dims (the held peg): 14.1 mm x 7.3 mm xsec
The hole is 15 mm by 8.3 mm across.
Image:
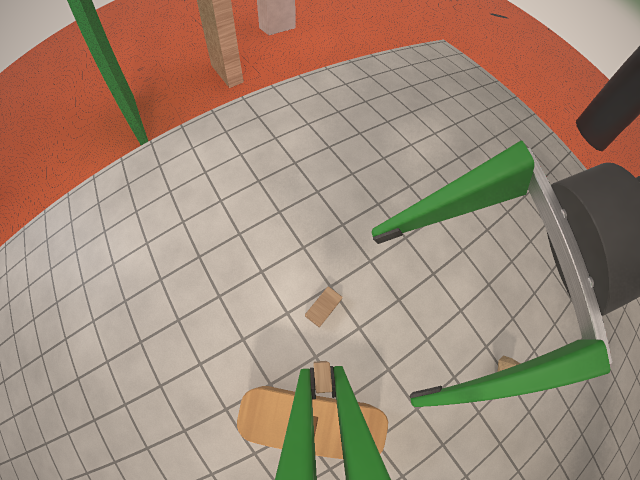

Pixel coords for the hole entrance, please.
(309, 426)

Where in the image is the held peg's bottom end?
(321, 373)

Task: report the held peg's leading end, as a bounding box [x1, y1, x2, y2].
[313, 360, 329, 387]

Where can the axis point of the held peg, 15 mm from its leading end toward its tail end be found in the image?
(322, 375)

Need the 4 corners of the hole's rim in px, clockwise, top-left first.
(305, 414), (318, 416), (314, 439), (300, 436)

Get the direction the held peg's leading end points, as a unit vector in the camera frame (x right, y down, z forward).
[-0.02, 0.36, 0.93]

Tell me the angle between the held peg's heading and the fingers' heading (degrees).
40 degrees

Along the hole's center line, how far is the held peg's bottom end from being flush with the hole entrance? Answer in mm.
Unclear from nearly end-on: roughly 19 to 40 mm. A side view would help.

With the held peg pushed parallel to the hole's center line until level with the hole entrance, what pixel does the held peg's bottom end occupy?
(319, 373)

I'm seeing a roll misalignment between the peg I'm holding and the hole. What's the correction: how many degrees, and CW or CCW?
15° CW

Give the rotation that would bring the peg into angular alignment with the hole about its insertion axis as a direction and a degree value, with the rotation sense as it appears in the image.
clockwise 15 deg

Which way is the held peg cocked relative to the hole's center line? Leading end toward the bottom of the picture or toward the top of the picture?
up

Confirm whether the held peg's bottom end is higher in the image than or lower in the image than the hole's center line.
higher

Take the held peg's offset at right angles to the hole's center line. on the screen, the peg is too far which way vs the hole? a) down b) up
b

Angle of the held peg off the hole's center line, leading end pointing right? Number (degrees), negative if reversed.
1
